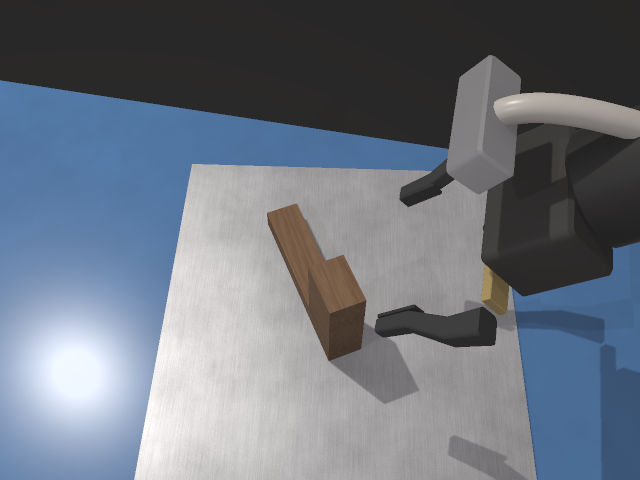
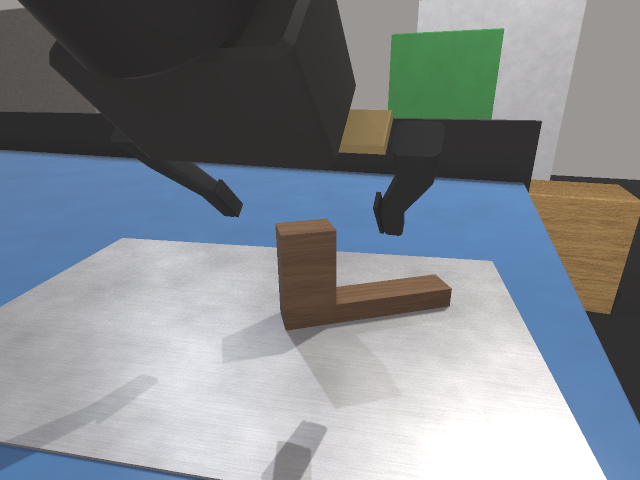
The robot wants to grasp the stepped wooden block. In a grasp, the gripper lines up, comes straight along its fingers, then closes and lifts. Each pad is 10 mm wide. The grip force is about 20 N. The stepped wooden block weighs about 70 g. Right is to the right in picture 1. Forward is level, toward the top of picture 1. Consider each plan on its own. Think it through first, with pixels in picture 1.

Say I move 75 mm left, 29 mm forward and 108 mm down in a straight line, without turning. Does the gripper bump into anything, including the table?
Path of the gripper's tip: [393, 257] to [287, 299]
Height above the table: 94 mm to -14 mm
After 63 mm, a finger hits the stepped wooden block at [329, 329].
Answer: Yes.

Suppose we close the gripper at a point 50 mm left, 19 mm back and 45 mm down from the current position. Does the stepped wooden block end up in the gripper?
Open fingertips: [302, 375] and [330, 261]
Their height above the table: 49 mm
Way in: clear.
The fingers overlap it by 40 mm from their tips.
Width at the pads: 46 mm
Once gripped, the pads press on it head-on.
Weight: about 70 g
Center of mass: [323, 290]
The pads can hold that.
Answer: Yes

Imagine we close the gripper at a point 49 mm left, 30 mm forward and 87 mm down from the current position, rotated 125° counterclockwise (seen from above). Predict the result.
Open fingertips: [265, 305] and [371, 266]
Their height above the table: 7 mm
Way in: clear.
The fingers overlap it by 19 mm from their tips.
Width at the pads: 26 mm
Once gripped, the pads press on it head-on.
Weight: about 70 g
Center of mass: [323, 290]
The pads can hold that.
Answer: It's held firmly, and lifts cleanly.

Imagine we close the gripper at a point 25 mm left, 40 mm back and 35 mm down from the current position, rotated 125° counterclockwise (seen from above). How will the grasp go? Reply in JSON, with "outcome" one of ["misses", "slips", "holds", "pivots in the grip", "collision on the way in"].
Open fingertips: [291, 362] and [415, 313]
Their height above the table: 58 mm
Way in: clear.
The fingers overlap it by 28 mm from their tips.
Width at the pads: 25 mm
Once gripped, the pads press on it head-on.
Weight: about 70 g
Center of mass: [323, 290]
The pads can hold that.
Answer: {"outcome": "holds"}

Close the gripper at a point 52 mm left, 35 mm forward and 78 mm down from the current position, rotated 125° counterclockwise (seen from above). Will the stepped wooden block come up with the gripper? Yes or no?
Open fingertips: [260, 292] and [367, 253]
Their height above the table: 16 mm
Way in: clear.
The fingers overlap it by 5 mm from their tips.
Width at the pads: 26 mm
Once gripped, the pads press on it head-on.
Weight: about 70 g
Center of mass: [323, 290]
The pads can hold that.
Answer: Yes
